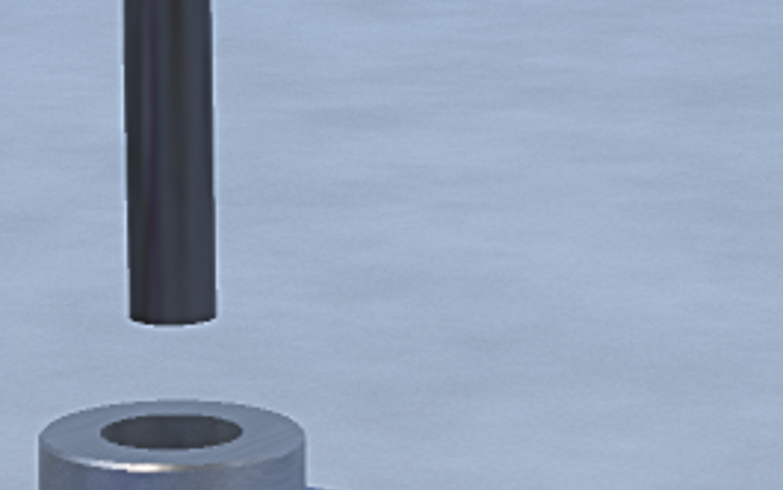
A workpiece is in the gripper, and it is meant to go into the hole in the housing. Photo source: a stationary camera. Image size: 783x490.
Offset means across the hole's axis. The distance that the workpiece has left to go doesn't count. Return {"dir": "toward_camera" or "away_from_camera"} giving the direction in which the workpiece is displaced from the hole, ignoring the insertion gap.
{"dir": "away_from_camera"}
